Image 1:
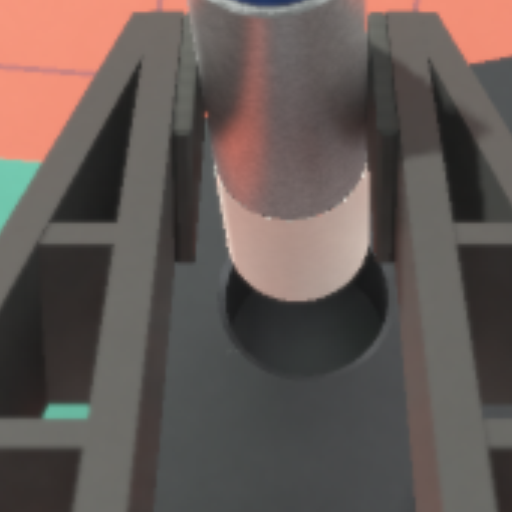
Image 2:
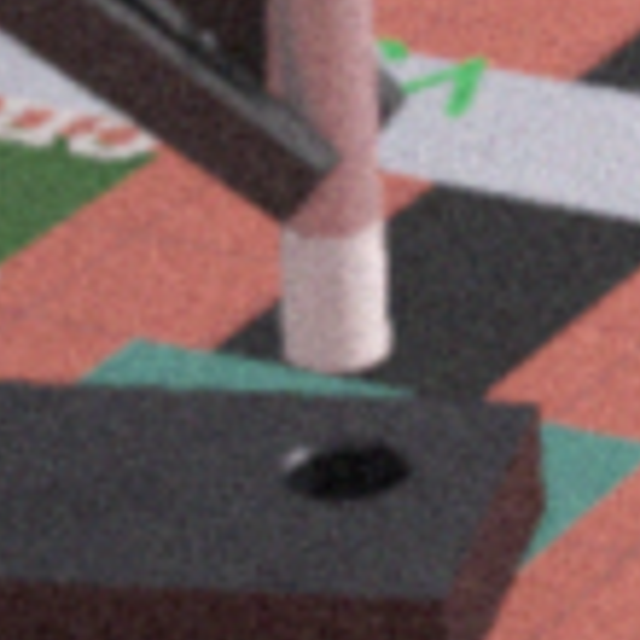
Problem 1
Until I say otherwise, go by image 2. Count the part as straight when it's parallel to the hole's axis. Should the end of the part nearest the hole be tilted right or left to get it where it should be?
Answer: right
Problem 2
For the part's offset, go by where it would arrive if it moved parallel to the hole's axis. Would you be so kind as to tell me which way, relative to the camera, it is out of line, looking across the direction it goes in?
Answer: Away from the camera
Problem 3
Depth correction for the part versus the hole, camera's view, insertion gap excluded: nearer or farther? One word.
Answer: nearer
